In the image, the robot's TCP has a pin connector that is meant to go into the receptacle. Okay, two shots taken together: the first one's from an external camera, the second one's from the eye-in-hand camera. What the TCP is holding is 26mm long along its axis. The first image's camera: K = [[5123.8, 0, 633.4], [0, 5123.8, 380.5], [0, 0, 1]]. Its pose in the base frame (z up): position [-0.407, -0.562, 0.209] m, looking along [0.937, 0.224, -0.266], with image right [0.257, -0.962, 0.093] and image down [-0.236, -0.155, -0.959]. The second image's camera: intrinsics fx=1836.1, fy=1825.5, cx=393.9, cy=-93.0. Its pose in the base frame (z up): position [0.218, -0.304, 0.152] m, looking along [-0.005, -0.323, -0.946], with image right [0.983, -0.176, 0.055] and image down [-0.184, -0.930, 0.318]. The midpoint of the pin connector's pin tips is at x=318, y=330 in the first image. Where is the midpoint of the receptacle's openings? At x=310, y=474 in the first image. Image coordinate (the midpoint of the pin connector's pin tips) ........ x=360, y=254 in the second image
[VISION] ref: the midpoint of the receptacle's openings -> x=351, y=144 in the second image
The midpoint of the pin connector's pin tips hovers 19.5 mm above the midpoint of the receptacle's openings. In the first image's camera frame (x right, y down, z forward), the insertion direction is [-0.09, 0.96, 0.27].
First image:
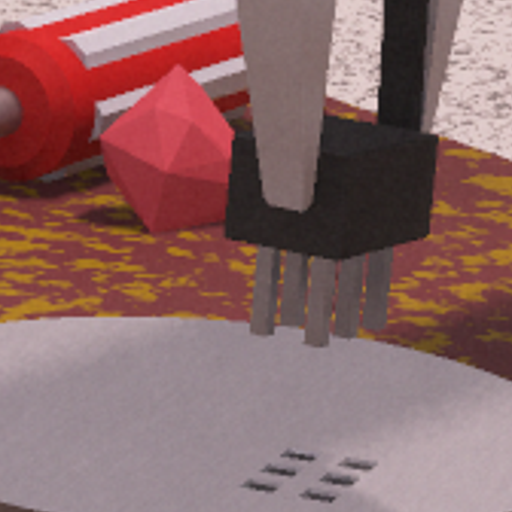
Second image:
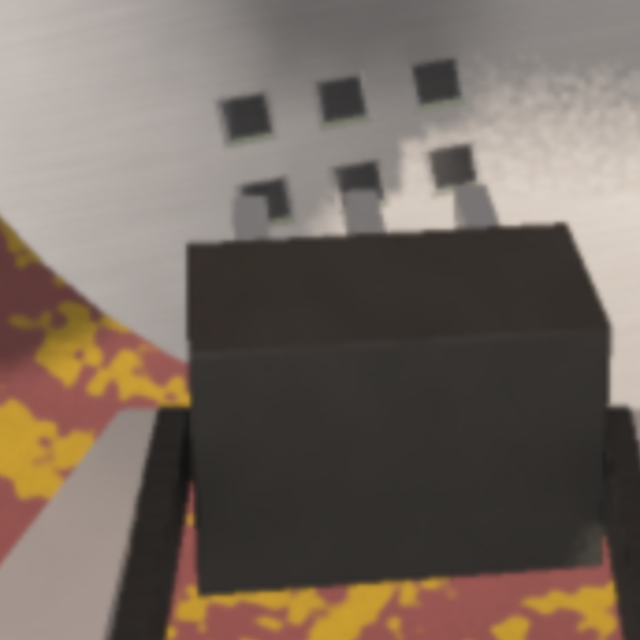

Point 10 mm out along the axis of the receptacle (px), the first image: x=316, y=401
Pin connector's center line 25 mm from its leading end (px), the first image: x=336, y=142
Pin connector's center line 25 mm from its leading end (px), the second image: x=400, y=455
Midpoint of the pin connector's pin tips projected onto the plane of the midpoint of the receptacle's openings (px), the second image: x=351, y=138
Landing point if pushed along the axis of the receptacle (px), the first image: x=306, y=473
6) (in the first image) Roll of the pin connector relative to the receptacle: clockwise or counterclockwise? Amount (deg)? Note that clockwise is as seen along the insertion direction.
Clockwise, 10.1 degrees
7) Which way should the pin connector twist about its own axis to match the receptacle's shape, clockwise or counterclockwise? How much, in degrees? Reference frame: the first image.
Counterclockwise, 10.1 degrees
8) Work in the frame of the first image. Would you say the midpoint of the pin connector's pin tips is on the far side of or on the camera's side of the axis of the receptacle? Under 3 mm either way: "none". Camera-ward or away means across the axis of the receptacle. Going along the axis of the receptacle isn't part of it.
none
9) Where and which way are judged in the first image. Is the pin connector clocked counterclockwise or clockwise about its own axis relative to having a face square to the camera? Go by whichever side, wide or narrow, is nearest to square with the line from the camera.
Clockwise
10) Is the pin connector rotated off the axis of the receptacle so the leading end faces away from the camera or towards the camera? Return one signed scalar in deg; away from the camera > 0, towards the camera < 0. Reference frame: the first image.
-3.3
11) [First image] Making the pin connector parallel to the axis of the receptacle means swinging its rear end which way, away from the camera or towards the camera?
Towards
